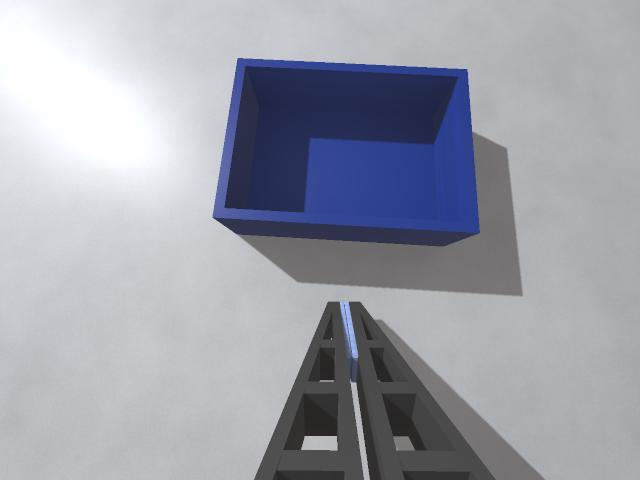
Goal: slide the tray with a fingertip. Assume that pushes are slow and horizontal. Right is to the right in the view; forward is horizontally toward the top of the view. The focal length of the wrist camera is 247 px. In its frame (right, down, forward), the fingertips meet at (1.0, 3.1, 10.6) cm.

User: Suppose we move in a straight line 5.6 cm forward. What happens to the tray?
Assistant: It slides along with almost no turn.

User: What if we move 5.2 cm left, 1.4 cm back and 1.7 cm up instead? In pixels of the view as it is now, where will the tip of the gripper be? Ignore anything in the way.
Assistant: (200, 356)
